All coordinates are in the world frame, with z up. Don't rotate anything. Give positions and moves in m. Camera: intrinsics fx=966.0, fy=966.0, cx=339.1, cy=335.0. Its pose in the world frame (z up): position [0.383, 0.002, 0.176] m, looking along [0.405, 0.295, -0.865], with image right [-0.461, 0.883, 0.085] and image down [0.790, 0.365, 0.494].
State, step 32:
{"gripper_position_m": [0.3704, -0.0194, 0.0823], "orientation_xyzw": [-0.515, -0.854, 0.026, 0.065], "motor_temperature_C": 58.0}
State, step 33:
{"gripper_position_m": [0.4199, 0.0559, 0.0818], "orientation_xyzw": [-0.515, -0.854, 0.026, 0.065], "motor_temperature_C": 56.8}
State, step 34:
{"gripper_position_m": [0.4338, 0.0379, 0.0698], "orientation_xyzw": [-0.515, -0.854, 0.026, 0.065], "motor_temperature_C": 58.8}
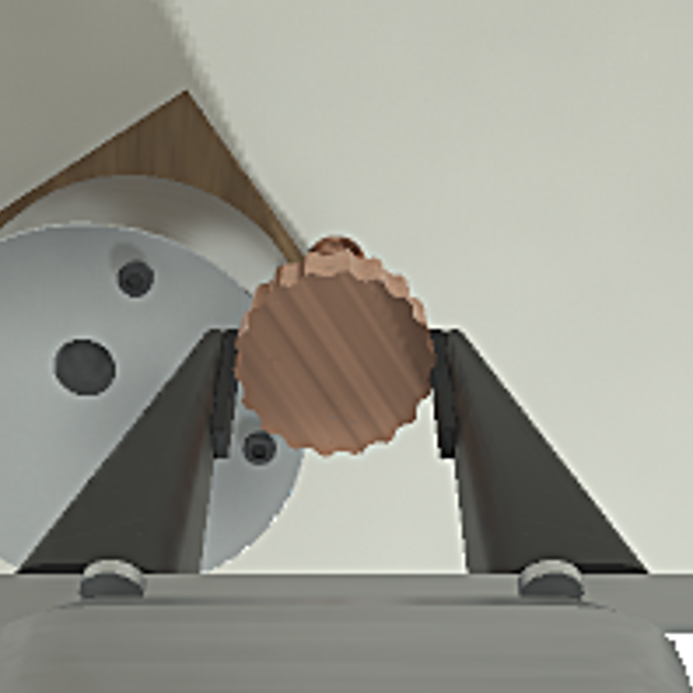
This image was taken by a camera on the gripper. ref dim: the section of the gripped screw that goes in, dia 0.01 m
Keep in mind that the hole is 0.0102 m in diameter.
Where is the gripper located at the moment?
[0.4338, 0.0379, 0.0698]
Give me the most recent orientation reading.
[-0.515, -0.854, 0.026, 0.065]
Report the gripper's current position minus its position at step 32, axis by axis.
[0.0634, 0.0573, -0.0125]
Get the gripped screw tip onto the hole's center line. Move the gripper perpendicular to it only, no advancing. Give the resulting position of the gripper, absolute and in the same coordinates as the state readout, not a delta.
[0.4684, 0.0095, 0.0687]
